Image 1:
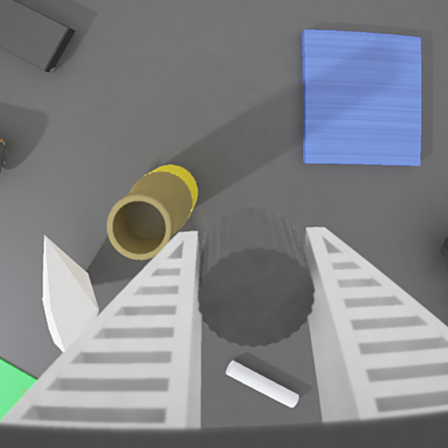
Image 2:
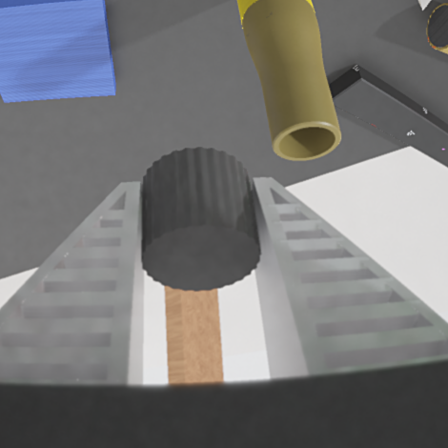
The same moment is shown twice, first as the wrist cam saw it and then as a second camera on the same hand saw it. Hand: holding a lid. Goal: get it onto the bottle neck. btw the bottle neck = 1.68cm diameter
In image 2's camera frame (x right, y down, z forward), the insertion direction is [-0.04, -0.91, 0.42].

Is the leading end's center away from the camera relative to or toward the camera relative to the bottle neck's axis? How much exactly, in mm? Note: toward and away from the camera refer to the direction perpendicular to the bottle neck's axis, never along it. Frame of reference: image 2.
toward, 9.6 mm
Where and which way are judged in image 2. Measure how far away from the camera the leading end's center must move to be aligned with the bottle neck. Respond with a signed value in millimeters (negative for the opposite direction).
9.6
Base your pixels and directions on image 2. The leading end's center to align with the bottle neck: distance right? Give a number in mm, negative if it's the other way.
26.0
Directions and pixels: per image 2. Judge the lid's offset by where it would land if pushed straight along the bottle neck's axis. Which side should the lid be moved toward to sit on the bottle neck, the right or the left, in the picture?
right
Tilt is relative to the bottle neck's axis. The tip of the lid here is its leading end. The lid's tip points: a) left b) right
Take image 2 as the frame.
a
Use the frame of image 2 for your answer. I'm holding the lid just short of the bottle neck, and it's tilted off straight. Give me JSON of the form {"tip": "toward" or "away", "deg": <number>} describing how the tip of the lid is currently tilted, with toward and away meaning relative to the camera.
{"tip": "away", "deg": 13.2}
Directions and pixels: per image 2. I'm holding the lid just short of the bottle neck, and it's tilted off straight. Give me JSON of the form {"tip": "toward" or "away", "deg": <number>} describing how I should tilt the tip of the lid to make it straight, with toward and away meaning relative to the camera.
{"tip": "toward", "deg": 13.2}
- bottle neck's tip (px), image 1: (138, 227)
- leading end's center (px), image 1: (251, 253)
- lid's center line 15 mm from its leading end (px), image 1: (255, 289)
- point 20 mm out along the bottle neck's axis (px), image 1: (122, 247)
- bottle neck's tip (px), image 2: (307, 143)
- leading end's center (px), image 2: (195, 185)
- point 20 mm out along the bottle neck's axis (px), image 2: (322, 220)
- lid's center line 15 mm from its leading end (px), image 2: (200, 244)
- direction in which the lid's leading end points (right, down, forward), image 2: [-0.02, -0.79, 0.62]
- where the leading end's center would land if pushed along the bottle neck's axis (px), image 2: (192, 136)
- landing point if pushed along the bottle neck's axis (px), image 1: (249, 241)
